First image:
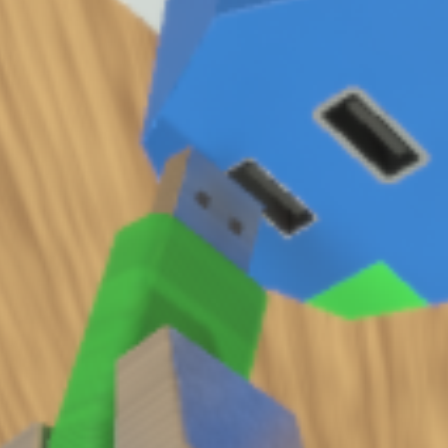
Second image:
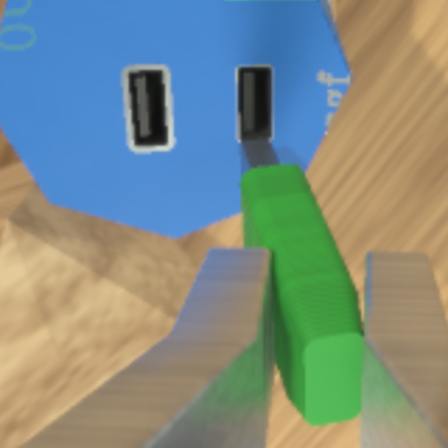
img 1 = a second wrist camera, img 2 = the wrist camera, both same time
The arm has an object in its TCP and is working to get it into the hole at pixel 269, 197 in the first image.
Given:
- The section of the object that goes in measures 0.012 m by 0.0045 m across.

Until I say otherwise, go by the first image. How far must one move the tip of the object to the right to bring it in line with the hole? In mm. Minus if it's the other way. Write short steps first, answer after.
Tip at (215, 182), hole at (269, 197)
Gap along the axis ≈ 5.0 mm
Pushed straight in, it lands at (219, 153)
Its miss has a component of 53.9 px to the left
Scale that way ≈ 8.46 px/mm
Offset = 53.9 / 8.46 = 6.4 mm
Final answer: +6.4
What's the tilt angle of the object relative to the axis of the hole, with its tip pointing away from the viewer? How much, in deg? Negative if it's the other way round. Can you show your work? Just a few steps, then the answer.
If it were straight, the object would be seen about 44° from end-on
It's seen about 50° from end-on
Its tail end leans 50 - 44 = 6° away from the viewer, so its tip points toward the viewer
Final answer: -6
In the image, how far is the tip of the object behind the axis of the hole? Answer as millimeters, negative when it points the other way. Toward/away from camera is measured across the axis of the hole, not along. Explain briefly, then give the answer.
The first image: tip at (215, 182), hole at (269, 197)
The second image: tip at (256, 173), hole at (254, 104)
Let g be the gap along the axis, d the offset away from the first image's camera, and s the offset to the right in the first image
s ≈ -6.4 mm
In the first image it looks -1.3 mm out along the axis: 0.69 g + 0.72 d + 0.02 s = -1.3
In the second image it looks 10.2 mm out along the axis: 0.45 g - 0.57 d - 0.69 s = 10.2
Solving: g = 4.9 mm, d = -6.3 mm
Final answer: -6.3
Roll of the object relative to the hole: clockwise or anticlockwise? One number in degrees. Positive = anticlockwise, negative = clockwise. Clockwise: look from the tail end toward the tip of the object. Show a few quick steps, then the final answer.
Across its tip, its midline runs from (178, 151) to (251, 212)
Matched to the hole, that would run from (179, 151) to (250, 213)
So it's rolled about 2° anticlockwise
Final answer: +2
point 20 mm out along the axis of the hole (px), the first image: (258, 325)
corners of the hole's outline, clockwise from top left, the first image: (219, 177), (249, 158), (317, 218), (287, 235)
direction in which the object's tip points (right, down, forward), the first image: [0.23, -0.75, 0.62]
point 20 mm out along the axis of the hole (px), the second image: (261, 173)
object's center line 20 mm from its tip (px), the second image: (285, 251)
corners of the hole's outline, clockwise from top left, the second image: (237, 67), (271, 66), (271, 140), (239, 141)
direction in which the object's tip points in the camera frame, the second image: [-0.22, -0.67, 0.71]
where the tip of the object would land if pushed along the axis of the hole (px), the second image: (254, 157)
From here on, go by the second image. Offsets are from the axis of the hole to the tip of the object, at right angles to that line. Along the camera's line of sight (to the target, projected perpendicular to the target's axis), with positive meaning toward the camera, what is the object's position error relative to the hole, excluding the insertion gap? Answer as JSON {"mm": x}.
{"mm": -9.0}
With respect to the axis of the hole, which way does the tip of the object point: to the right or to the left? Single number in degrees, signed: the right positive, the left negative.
-9
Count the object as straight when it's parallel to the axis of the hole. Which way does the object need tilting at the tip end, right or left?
Right
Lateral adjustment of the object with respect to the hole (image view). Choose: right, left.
Right
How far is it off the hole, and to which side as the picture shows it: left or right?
0.7 mm to the left
